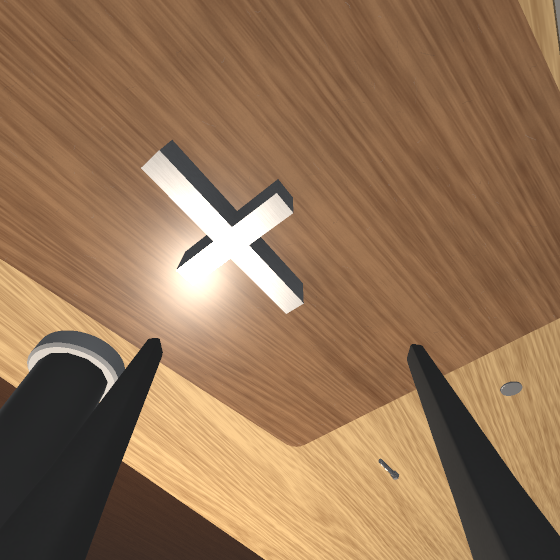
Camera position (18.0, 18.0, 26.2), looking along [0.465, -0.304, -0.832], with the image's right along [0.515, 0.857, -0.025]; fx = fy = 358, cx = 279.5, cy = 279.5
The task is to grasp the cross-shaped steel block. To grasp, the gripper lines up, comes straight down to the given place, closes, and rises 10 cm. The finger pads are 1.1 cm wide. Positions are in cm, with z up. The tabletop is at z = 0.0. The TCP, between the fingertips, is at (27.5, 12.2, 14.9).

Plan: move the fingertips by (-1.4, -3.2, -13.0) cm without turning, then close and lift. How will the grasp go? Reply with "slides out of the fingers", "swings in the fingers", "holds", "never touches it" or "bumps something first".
holds

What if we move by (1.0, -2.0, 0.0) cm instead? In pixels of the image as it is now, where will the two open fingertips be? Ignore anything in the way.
(143, 375) and (373, 380)

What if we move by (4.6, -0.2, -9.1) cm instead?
(241, 297) and (392, 301)

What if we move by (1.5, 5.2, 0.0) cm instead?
(280, 324) and (543, 330)

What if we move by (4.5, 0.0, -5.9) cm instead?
(237, 325) and (408, 329)
